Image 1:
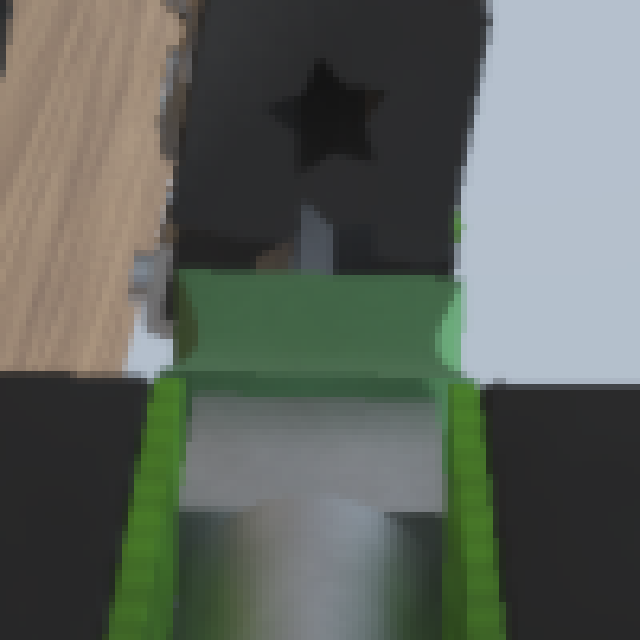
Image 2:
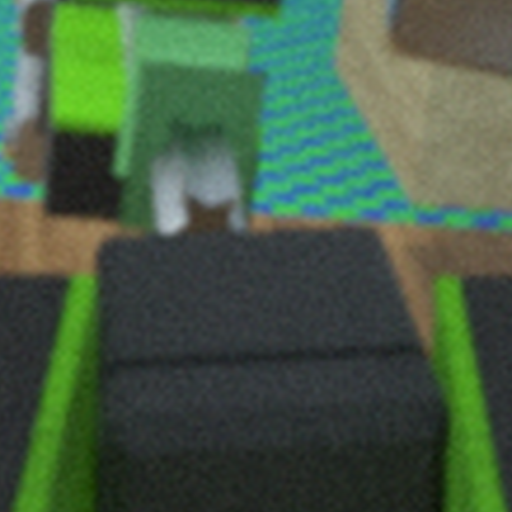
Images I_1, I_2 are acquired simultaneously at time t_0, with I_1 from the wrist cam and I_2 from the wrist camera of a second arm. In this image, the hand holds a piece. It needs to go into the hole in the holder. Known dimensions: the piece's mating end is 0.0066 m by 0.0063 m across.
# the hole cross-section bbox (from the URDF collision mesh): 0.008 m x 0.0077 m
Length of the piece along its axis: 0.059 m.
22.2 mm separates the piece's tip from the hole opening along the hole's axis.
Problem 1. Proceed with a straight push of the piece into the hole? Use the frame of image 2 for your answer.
Not yet. Roll the piece 7 degrees clockwise, as seen from its tail end. Then slide it straight in.
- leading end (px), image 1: (321, 254)
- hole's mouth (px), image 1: (329, 118)
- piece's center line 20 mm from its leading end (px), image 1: (315, 410)
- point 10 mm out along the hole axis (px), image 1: (326, 172)
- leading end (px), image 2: (207, 227)
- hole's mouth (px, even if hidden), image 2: (238, 367)
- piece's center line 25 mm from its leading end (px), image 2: (186, 110)
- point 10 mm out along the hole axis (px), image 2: (225, 298)
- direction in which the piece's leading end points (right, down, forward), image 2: [0.16, 0.16, -0.97]
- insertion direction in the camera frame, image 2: [0.16, 0.16, -0.97]
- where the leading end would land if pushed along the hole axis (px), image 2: (232, 368)
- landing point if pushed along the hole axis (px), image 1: (327, 123)
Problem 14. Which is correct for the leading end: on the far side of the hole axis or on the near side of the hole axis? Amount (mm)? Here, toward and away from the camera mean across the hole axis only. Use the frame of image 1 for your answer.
0 mm
